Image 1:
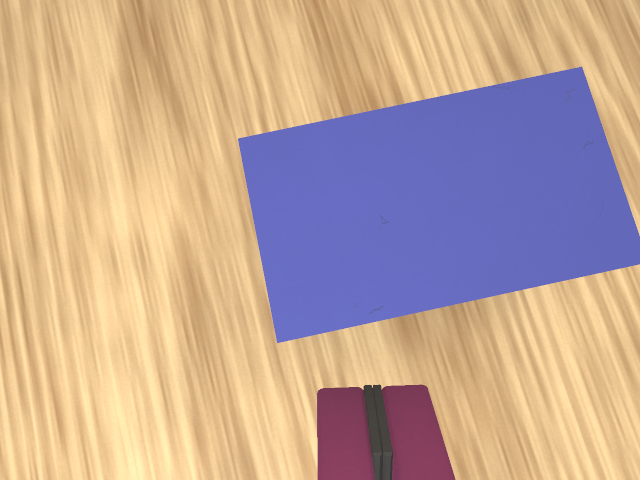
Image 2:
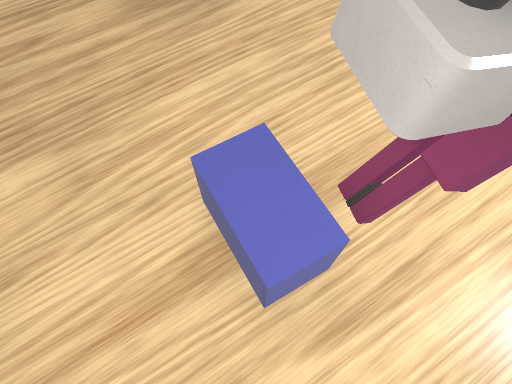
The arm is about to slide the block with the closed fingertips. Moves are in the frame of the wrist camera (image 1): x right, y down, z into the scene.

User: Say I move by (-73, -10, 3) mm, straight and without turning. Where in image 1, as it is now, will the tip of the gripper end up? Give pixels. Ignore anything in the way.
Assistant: (84, 358)

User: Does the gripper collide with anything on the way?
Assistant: No.

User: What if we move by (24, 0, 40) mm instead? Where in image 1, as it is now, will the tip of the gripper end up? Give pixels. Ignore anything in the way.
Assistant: (428, 360)

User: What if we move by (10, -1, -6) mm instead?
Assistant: (418, 410)

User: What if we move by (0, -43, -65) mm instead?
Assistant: (445, 221)

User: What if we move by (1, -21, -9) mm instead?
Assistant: (380, 326)
